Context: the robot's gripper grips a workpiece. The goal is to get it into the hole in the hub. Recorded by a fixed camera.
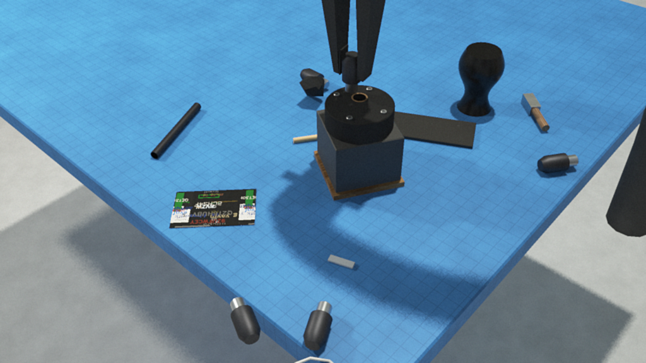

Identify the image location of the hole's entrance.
(359, 97)
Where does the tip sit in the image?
(351, 91)
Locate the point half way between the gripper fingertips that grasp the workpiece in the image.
(352, 74)
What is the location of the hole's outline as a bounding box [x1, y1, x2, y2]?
[352, 93, 366, 101]
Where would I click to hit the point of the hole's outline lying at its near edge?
(359, 101)
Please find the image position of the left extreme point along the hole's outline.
(352, 97)
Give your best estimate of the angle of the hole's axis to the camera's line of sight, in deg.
56°
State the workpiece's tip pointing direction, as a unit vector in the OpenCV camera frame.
[0.01, 0.75, 0.66]
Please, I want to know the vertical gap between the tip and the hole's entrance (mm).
4.2 mm
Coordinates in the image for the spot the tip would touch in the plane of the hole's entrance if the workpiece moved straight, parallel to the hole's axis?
(351, 94)
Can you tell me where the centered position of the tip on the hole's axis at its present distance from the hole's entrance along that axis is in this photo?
(359, 94)
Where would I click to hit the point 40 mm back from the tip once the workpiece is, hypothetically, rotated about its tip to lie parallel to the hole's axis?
(351, 57)
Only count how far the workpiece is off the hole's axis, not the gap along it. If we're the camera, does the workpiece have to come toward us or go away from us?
toward us
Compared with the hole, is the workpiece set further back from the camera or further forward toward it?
Further back
